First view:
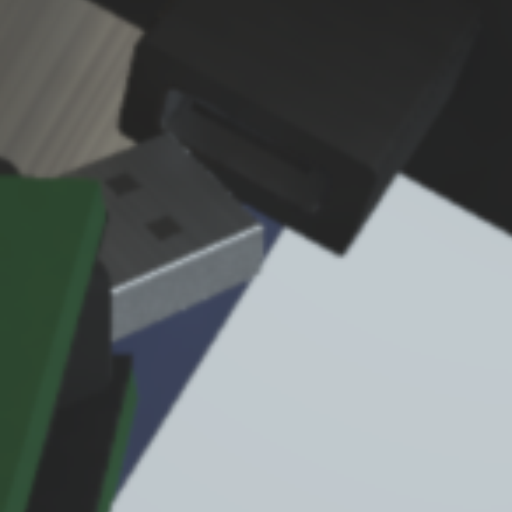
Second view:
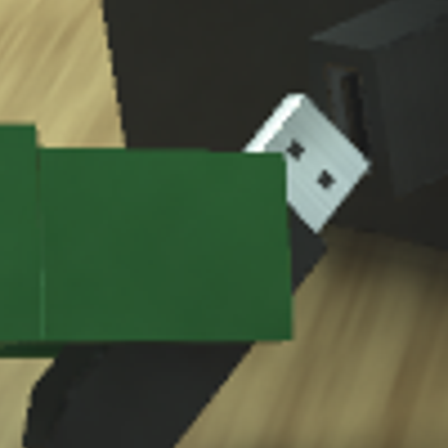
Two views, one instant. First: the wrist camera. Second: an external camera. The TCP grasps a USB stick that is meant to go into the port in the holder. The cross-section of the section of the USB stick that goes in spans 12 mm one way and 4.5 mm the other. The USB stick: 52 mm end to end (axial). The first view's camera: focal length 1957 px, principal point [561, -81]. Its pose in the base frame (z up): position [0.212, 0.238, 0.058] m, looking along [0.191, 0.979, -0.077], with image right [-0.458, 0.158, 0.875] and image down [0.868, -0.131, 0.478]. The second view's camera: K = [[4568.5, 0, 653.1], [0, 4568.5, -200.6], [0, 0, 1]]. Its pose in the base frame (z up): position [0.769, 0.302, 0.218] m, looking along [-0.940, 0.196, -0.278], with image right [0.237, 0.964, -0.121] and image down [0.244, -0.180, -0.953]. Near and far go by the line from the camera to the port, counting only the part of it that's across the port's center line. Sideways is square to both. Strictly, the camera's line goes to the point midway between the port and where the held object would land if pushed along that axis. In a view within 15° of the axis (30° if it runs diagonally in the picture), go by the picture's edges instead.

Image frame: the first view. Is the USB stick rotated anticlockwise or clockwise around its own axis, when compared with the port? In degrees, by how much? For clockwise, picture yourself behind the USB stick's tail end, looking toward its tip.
18 degrees anticlockwise
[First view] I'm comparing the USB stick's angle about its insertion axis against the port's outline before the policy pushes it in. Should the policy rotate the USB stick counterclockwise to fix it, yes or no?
No.
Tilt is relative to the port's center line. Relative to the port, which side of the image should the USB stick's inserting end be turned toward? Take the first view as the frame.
Left
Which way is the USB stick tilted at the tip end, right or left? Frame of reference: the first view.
Right
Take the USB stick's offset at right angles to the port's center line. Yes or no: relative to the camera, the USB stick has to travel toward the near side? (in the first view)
Yes
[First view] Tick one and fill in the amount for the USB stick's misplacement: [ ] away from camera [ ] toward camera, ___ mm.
Away from camera, 0.7 mm
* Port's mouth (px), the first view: [242, 151]
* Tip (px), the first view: [215, 200]
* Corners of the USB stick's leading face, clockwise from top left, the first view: [169, 129], [265, 224], [263, 274], [169, 178]
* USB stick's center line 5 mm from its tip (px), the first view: [152, 227]
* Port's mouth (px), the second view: [350, 120]
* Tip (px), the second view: [329, 130]
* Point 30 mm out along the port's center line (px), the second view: [163, 209]
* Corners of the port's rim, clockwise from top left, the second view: [327, 66], [358, 72], [373, 174], [342, 167]
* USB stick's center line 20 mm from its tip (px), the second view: [229, 257]
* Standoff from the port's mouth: 4.1 mm
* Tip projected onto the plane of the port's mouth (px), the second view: [354, 118]
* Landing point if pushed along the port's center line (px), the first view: [245, 160]
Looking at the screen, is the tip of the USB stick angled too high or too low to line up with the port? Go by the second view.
Too high
